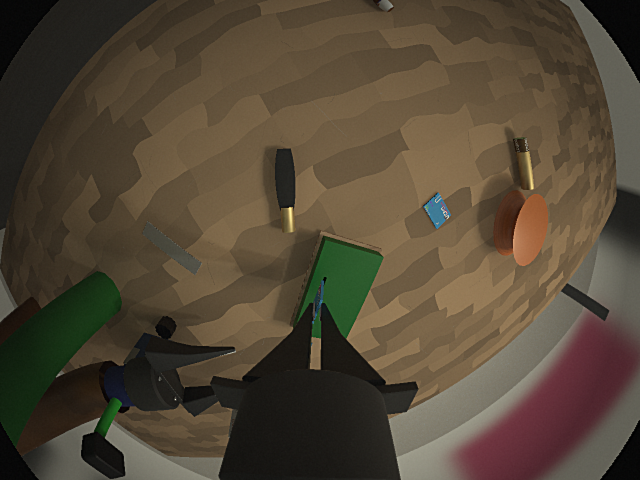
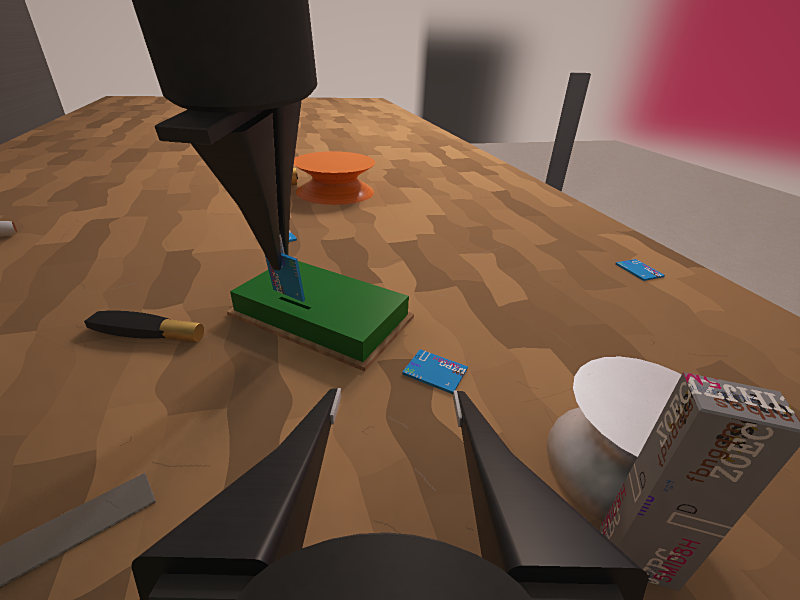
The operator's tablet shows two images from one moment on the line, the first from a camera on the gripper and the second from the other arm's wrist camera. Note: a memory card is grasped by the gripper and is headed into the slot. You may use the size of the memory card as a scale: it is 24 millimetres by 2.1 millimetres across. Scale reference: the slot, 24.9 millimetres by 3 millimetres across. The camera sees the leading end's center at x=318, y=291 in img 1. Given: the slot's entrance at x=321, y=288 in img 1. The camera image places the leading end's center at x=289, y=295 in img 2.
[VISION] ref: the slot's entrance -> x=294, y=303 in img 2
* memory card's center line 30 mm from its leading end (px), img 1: x=316, y=310
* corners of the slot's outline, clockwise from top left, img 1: x=324, y=276, x=327, y=277, x=318, y=299, x=315, y=299
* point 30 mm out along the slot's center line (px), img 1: x=325, y=306
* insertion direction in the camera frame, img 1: [-0.11, -0.34, 0.94]
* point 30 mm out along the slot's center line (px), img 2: x=290, y=261
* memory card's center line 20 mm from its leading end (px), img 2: x=283, y=269
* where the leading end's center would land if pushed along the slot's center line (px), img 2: x=290, y=305
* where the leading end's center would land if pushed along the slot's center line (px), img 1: x=317, y=287
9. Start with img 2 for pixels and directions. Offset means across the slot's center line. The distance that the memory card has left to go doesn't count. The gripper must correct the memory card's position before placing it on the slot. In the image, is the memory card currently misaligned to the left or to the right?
To the left
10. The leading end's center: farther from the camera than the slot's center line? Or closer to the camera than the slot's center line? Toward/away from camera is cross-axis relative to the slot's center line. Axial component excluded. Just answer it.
closer
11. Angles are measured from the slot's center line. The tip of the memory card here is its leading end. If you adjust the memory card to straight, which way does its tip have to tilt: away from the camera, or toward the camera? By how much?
Toward the camera, 7.9 degrees
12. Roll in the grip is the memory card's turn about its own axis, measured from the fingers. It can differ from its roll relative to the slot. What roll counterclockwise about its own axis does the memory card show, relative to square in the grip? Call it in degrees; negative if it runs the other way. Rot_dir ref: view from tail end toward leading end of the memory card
-18.0
